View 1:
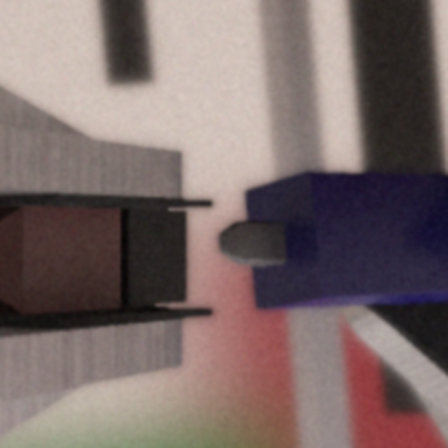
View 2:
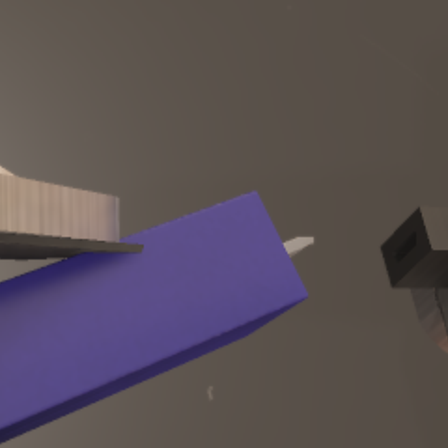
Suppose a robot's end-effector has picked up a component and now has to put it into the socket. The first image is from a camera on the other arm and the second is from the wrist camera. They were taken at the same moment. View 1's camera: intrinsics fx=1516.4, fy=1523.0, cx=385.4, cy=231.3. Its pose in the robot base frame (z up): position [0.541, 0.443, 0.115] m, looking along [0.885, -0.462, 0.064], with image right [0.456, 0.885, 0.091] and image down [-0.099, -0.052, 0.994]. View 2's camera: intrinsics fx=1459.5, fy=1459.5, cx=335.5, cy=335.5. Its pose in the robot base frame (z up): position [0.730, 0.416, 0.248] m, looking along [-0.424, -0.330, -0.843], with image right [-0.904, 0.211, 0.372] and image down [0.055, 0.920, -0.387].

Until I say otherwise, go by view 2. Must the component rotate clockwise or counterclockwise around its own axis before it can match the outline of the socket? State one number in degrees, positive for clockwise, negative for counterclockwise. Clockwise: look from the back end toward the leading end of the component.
-9

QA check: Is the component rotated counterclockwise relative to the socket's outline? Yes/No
No

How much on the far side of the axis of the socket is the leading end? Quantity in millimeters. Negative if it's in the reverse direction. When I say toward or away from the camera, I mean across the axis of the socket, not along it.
1.6

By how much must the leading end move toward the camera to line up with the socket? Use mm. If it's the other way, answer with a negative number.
1.6

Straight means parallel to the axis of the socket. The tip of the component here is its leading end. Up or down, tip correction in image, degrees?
Down 18°

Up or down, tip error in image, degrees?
Up 18°

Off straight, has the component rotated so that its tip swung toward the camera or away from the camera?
Away from the camera
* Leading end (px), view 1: (219, 242)
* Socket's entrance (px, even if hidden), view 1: (165, 256)
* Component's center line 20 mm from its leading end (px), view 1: (368, 240)
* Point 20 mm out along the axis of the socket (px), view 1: (277, 254)
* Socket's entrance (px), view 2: (405, 248)
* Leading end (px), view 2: (309, 242)
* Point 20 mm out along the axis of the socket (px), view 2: (235, 244)
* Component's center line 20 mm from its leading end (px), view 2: (152, 305)
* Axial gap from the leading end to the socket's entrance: 10.7 mm
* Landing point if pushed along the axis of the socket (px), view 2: (396, 244)
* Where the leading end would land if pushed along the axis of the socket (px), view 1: (155, 243)
